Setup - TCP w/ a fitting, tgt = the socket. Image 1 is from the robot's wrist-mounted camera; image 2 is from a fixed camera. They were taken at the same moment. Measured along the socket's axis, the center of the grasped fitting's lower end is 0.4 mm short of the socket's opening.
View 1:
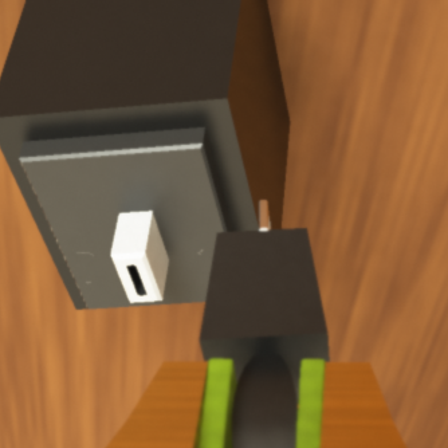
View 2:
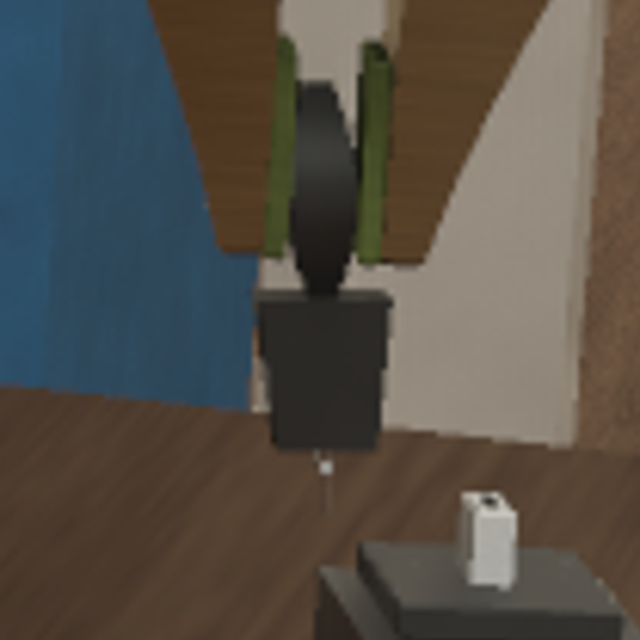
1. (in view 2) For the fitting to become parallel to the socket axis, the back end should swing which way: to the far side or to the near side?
Near side
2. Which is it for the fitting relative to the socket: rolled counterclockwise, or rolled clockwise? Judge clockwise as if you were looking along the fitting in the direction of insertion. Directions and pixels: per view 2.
Clockwise
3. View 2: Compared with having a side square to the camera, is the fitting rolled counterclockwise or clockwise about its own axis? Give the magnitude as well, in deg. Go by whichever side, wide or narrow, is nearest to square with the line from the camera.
Hard to tell from this view: probably between 16° clockwise and 39° counterclockwise. A closer look or another angle would help.
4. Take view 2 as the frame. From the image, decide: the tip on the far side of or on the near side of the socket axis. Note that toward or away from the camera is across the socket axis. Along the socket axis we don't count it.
Near side
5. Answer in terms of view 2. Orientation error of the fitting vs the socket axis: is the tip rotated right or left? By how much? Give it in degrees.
Right, 5°
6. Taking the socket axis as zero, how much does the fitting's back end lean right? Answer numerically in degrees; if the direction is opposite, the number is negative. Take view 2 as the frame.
-5
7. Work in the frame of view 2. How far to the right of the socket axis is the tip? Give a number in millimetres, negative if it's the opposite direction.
-14
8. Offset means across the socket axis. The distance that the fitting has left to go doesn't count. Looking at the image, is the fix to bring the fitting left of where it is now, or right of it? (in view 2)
The fix is to bring it right.
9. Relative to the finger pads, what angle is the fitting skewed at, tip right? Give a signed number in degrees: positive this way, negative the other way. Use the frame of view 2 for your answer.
4
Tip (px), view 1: (264, 214)
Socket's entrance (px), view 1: (136, 280)
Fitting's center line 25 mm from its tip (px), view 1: (270, 430)
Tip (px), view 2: (325, 512)
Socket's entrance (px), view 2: (489, 501)
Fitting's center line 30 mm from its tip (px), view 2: (318, 165)
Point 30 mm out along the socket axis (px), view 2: (513, 167)
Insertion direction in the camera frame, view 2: [-0.12, 0.95, 0.28]
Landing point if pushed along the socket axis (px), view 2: (325, 517)
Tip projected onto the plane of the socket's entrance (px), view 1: (265, 211)
